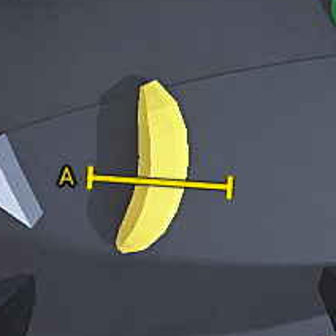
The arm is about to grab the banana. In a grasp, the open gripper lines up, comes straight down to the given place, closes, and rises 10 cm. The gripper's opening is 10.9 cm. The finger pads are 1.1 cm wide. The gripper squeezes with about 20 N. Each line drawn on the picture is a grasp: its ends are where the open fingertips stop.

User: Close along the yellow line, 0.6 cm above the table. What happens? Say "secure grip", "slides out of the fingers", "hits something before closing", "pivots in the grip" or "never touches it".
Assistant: secure grip
